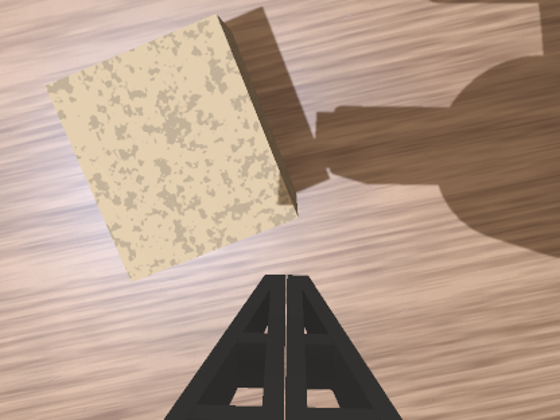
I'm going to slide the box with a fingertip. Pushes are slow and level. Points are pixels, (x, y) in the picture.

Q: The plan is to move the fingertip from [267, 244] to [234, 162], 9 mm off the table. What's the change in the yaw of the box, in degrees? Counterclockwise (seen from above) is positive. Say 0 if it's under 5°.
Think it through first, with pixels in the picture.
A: In the picture, it goes mostly up.
The center of mass is at [185, 145]. Projected to the push's height, it's at [193, 142].
The push's line passes right of the center of mass.
Pushing up, right of the center of mass, turns it counterclockwise.
Answer: 6
